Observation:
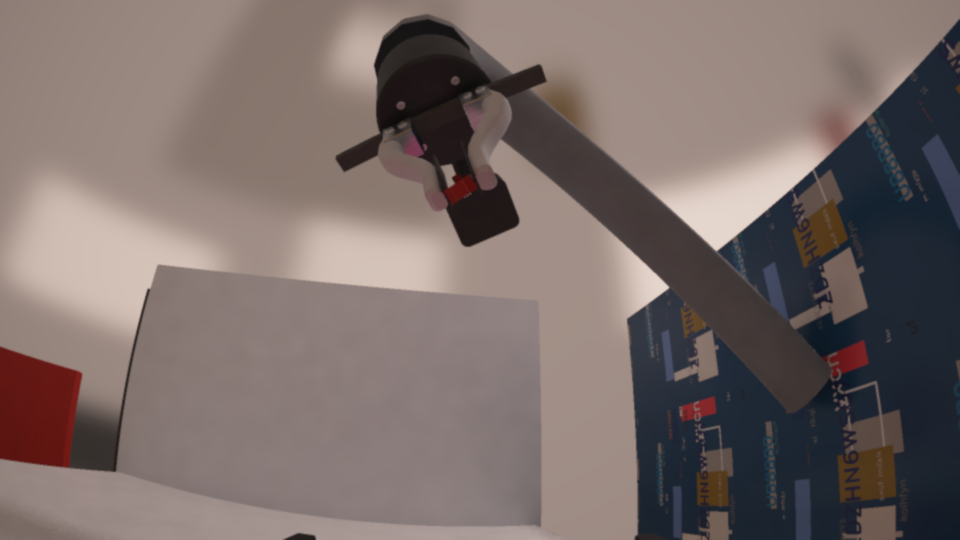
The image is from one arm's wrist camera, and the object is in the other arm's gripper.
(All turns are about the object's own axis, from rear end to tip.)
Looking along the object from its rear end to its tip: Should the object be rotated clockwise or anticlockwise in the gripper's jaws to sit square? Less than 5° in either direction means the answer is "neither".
Anticlockwise
